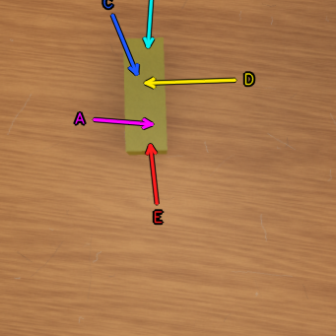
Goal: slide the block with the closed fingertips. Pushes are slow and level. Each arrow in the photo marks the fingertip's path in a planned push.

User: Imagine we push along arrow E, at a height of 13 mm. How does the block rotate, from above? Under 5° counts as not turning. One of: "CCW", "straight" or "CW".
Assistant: straight

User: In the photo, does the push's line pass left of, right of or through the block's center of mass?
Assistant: Through it

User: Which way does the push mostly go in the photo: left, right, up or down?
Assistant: up
